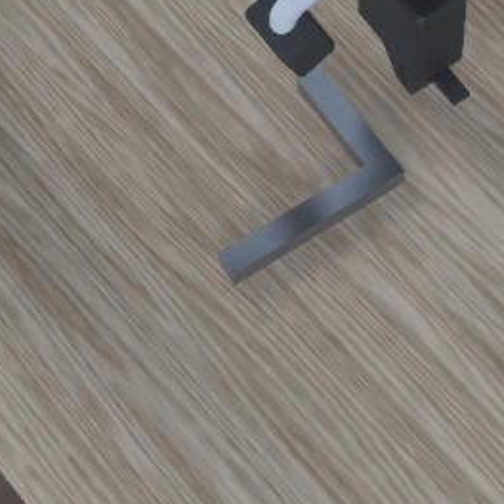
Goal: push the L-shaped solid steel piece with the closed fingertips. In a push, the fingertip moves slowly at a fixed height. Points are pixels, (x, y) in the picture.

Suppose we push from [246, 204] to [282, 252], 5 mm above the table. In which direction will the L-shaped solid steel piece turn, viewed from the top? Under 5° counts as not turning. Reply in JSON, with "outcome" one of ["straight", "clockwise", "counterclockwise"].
{"outcome": "counterclockwise"}
